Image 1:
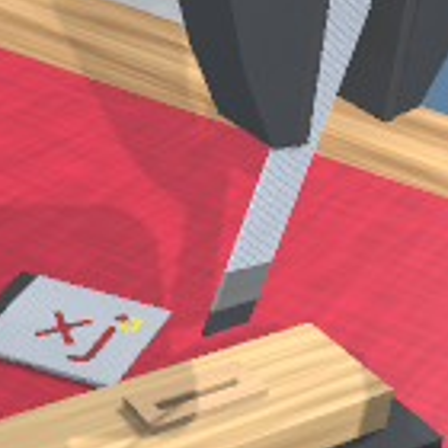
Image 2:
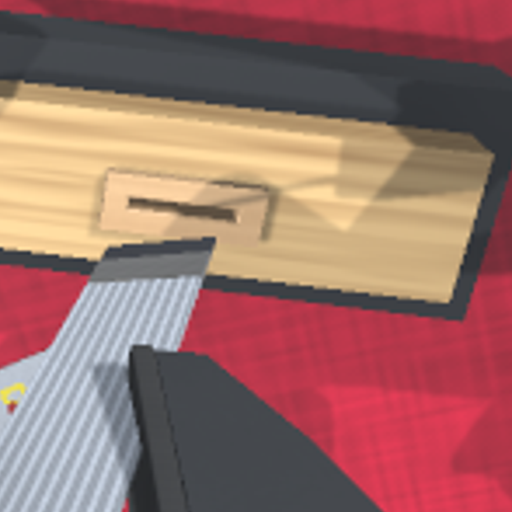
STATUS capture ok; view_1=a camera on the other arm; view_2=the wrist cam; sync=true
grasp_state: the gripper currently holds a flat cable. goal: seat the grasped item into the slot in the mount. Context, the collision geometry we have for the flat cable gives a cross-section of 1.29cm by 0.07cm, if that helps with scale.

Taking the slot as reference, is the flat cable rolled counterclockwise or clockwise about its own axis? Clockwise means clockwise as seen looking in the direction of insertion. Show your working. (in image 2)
Across its tip, its midline runs from x=108, y=248 to x=215, y=239
Matched to the slot, that would run from x=107, y=229 to x=216, y=258
So it's rolled about 22° counterclockwise
Final answer: Counterclockwise
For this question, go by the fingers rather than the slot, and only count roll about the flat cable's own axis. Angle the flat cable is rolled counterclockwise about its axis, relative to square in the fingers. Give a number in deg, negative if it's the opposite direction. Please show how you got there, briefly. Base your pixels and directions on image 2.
Across its tip, its midline runs from x=108, y=248 to x=215, y=239
Square in the fingers, that would run from x=107, y=233 to x=216, y=254
So it's rolled about 18° counterclockwise
Final answer: +18
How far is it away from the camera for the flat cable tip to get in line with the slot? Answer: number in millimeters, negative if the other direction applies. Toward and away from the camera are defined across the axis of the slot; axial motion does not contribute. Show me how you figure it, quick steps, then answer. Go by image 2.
Image 2: tip at x=160, y=243, slot at x=183, y=210
Image 1: tip at x=225, y=328, slot at x=197, y=392
Let g be the gap along the axis, d the offset away from image 2's camera, and s the offset to the right in image 2
s ≈ -3.7 mm
In image 2 it looks 3.0 mm out along the axis: 0.46 g + 0.89 d + 0.03 s = 3.0
In image 1 it looks 9.5 mm out along the axis: 0.81 g + 0.29 d - 0.51 s = 9.5
Solving: g = 10.0 mm, d = -1.7 mm
Final answer: +1.7
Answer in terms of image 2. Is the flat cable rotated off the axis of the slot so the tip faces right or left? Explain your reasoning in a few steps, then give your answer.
Tip at x=160, y=243
30 mm back along its center line: x=97, y=380
If it were straight, that would be at x=201, y=403
The difference has a component of 94.3 px left
At about 11.16 px/mm, that's 94.3 / 11.16 = 8.4 mm
Its rear end leans asin(8.4 / 30) = 16° that way, so its tip points right
Final answer: Right
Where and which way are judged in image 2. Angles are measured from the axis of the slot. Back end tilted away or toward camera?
toward
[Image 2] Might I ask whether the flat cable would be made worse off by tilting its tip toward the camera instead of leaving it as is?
No
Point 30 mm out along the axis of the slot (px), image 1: x=213, y=209
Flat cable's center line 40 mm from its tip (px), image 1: x=327, y=58
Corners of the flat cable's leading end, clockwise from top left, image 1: x=200, y=334, x=245, y=320, x=248, y=322, x=204, y=337
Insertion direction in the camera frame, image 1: [-0.07, 0.78, 0.62]
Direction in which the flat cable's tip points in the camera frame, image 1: [-0.32, 0.84, 0.44]
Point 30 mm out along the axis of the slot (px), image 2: x=226, y=345
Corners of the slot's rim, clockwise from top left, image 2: x=129, y=198, x=239, y=211, x=237, y=222, x=127, y=209
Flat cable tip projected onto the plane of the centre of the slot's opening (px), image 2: x=151, y=206
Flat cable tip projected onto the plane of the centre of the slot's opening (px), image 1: x=219, y=384
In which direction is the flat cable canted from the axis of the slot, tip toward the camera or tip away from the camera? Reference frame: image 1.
Toward
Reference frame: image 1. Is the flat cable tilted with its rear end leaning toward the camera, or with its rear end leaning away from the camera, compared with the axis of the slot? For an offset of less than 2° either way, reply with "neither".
Away
